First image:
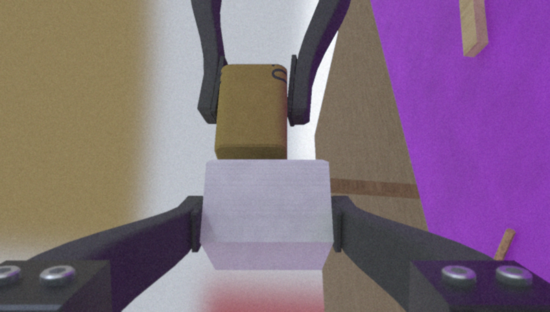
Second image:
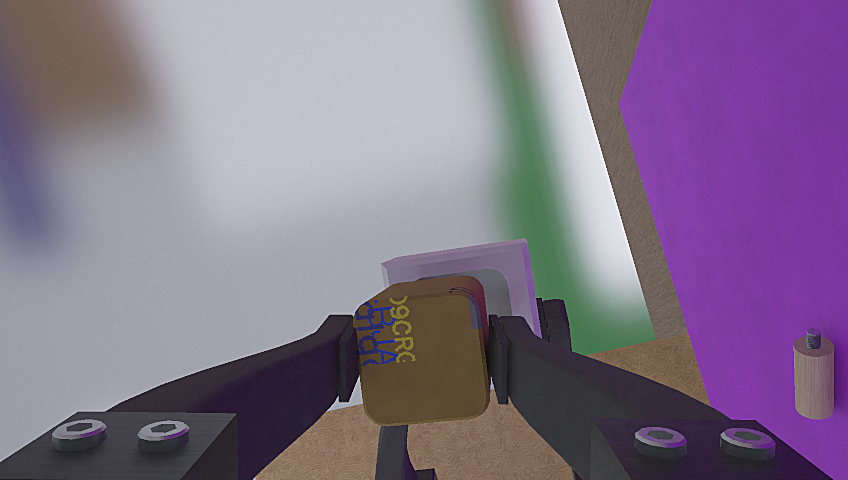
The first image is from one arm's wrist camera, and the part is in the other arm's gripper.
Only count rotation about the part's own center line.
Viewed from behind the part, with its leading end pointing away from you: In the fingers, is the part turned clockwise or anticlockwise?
anticlockwise
